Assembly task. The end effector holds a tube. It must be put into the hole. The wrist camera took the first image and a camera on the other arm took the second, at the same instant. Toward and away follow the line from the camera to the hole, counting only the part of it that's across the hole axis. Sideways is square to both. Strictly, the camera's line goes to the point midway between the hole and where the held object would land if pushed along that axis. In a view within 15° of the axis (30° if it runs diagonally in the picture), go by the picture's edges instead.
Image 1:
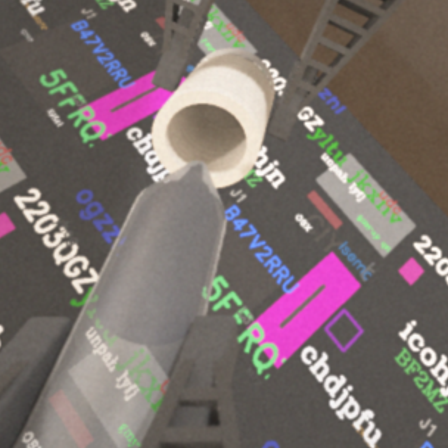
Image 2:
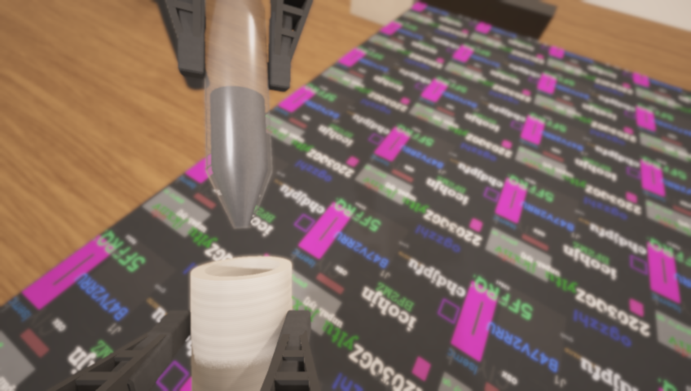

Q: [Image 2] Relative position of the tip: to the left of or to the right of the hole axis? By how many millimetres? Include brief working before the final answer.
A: Tip at (242, 228), hole at (244, 266)
Gap along the axis ≈ 11.2 mm
Pushed straight in, it lands at (242, 264)
Its miss has a component of 1.2 px to the left
Scale that way ≈ 3.53 px/mm
Offset = 1.2 / 3.53 = 0.3 mm
Answer: Left, 0.3 mm

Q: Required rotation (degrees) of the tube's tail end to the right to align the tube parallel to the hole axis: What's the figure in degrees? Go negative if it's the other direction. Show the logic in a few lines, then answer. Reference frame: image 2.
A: Tip at (242, 228)
50 mm back along its center line: (237, 75)
If it were straight, that would be at (241, 65)
The difference has a component of 4.0 px to the left
At about 3.4 px/mm, that's 4.0 / 3.4 = 1.2 mm
Its tail end leans asin(1.2 / 50) = 1° that way, so its tip points to the right
Answer: 1

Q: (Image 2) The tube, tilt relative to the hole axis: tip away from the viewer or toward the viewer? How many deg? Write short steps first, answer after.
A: Tip at (242, 228)
50 mm back along its center line: (237, 75)
If it were straight, that would be at (241, 65)
The difference has a component of 9.3 px away from the viewer
At about 1.34 px/mm, that's 9.3 / 1.34 = 6.9 mm
Its tail end leans asin(6.9 / 50) = 8° that way, so its tip points toward the viewer
Answer: Toward, 8°

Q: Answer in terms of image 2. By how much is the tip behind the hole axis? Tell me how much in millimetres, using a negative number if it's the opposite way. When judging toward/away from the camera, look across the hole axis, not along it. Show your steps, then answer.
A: Image 2: tip at (242, 228), hole at (244, 266)
Image 1: tip at (197, 168), hole at (206, 141)
Let g be the gap along the axis, d the offset away from image 2's camera, and s the offset to the right in image 2
s ≈ -0.4 mm
In image 2 it looks 11.4 mm out along the axis: 0.97 g + 0.23 d = 11.4
In image 1 it looks 6.8 mm out along the axis: 0.47 g + 0.8 d + 0.37 s = 6.8
Solving: g = 11.3 mm, d = 2.1 mm
Answer: 2.1
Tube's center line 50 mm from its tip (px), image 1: (130, 357)
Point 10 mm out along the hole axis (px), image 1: (197, 158)
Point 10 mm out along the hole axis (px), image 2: (243, 233)
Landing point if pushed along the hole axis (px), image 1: (207, 148)
